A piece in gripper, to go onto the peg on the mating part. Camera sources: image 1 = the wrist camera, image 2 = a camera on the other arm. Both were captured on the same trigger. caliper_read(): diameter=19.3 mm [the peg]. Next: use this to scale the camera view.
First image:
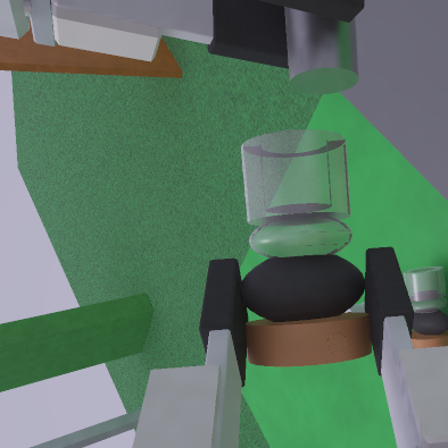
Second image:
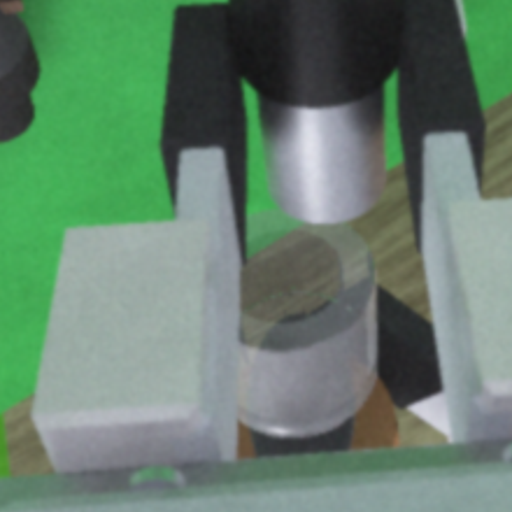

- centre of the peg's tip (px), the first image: x=324, y=81
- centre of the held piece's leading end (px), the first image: x=293, y=144
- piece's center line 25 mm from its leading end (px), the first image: x=300, y=231
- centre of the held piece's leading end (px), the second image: x=284, y=274
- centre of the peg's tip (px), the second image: x=326, y=178
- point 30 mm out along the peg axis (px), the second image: x=334, y=290
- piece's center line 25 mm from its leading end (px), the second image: x=295, y=355
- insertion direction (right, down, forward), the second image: [-0.01, -0.68, -0.74]
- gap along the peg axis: 15.3 mm
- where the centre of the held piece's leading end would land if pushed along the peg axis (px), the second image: x=277, y=215
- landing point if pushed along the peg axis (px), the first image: x=289, y=89
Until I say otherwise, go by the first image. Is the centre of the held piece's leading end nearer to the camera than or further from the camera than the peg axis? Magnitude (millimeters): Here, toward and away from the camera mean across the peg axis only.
4.3 mm further
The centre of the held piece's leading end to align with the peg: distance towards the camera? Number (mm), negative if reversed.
4.3
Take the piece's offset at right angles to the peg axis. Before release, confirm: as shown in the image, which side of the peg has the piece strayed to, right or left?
Left
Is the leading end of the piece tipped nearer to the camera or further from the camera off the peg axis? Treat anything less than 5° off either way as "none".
none
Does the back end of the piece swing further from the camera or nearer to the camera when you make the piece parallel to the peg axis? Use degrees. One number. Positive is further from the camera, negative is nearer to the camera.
0
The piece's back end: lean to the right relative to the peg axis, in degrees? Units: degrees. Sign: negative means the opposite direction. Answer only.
1
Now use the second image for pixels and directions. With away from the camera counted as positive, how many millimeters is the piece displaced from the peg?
-6.8 mm
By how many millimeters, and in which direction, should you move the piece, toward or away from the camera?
6.8 mm away from the camera
